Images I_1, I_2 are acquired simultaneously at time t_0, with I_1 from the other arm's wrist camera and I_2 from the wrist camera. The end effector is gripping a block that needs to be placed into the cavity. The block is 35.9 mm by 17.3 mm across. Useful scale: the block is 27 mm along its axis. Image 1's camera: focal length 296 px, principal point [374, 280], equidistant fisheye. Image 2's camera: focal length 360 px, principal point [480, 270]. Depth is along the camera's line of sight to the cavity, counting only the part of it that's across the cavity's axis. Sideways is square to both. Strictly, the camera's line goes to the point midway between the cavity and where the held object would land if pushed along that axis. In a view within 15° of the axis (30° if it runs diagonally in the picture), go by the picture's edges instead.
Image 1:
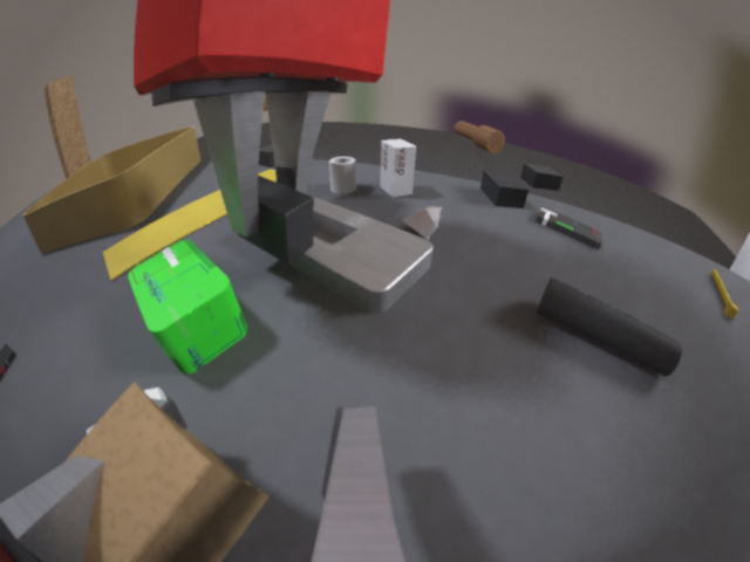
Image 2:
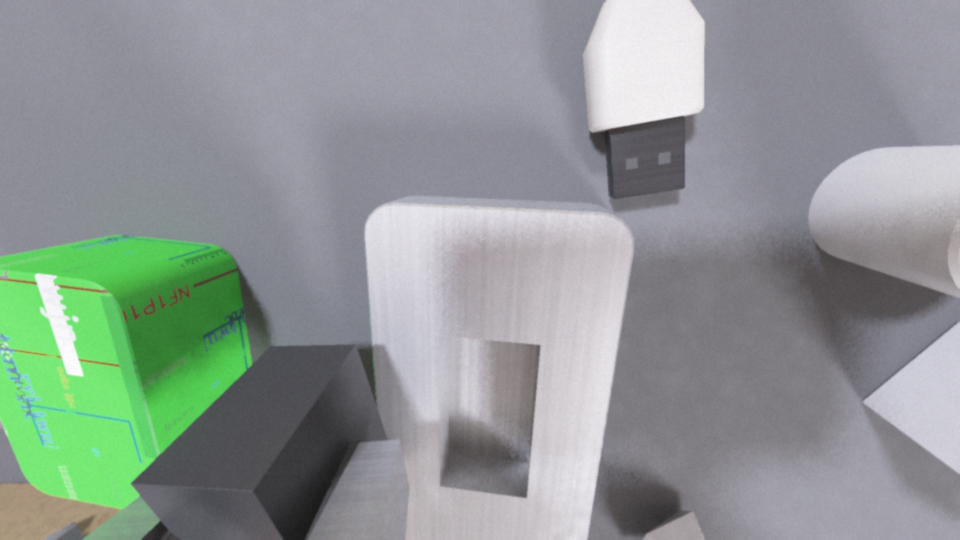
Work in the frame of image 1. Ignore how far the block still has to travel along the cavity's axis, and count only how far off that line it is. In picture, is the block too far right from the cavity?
No

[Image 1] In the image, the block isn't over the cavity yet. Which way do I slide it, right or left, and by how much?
Right, 24.8 mm

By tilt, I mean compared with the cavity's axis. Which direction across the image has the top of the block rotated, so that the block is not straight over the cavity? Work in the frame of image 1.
Right

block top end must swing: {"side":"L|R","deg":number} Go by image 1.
{"side":"L","deg":5.2}

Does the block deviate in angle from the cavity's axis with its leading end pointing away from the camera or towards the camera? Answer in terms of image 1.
away

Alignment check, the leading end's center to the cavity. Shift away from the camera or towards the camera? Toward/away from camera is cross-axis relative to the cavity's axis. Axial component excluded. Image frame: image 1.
away

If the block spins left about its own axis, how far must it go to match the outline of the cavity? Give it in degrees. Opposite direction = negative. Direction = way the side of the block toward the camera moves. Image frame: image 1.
+7.7

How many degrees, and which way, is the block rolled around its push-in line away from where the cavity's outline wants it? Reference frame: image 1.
7.7° counterclockwise.
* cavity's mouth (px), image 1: [320, 225]
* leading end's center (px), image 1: [274, 240]
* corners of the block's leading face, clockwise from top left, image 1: [237, 235], [262, 219], [313, 246], [288, 265]
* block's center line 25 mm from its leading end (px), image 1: [270, 195]
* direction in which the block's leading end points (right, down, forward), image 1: [-0.14, 0.69, 0.71]
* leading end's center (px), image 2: [340, 415]
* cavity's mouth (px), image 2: [485, 422]
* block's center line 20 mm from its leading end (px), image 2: [279, 518]
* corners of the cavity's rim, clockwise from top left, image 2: [438, 335], [540, 344], [527, 498], [439, 486]
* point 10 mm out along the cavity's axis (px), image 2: [479, 460]
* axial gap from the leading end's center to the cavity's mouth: 4.8 mm
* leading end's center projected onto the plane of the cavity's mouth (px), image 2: [351, 400]
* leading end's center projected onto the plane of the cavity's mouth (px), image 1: [275, 248]
